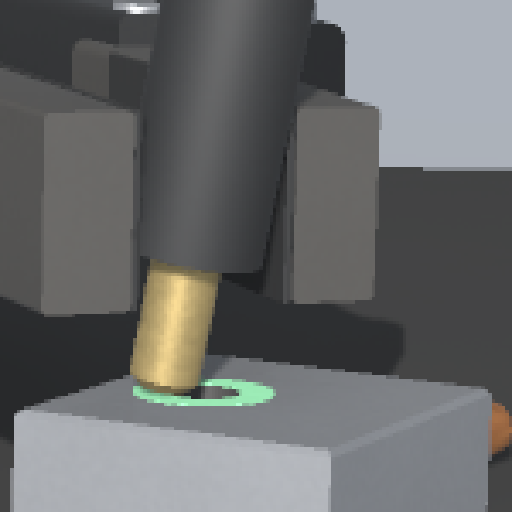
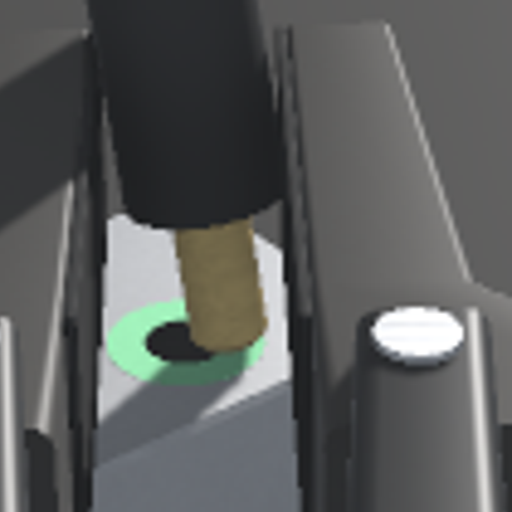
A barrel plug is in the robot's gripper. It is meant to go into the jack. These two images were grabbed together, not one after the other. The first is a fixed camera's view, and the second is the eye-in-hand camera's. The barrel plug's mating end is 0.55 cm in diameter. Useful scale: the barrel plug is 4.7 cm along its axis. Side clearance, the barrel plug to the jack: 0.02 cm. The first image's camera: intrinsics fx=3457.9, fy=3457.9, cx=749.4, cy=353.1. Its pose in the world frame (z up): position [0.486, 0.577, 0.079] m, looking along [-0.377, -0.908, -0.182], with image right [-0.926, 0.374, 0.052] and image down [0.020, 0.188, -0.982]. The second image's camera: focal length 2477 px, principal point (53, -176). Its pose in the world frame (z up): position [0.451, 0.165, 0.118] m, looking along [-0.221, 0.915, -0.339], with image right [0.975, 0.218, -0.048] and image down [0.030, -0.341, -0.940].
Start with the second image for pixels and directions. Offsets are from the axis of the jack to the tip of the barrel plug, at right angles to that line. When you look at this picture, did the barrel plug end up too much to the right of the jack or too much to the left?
right
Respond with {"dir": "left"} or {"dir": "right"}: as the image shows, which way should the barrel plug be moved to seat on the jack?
{"dir": "left"}
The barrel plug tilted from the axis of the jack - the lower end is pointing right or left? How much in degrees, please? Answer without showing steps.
Right, 8 degrees
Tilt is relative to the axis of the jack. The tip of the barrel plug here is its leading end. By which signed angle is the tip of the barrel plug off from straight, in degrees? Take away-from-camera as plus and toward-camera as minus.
-6°
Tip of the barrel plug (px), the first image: (162, 387)
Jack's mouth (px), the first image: (204, 392)
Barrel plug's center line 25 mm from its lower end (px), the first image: (222, 78)
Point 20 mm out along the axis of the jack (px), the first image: (210, 140)
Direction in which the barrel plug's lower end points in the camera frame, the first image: [-0.22, 0.95, 0.20]
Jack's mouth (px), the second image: (185, 341)
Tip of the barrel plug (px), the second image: (231, 341)
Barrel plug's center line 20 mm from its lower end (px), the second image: (184, 73)
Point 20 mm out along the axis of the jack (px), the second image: (176, 85)
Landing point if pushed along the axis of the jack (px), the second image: (231, 347)
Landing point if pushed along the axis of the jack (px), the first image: (162, 392)
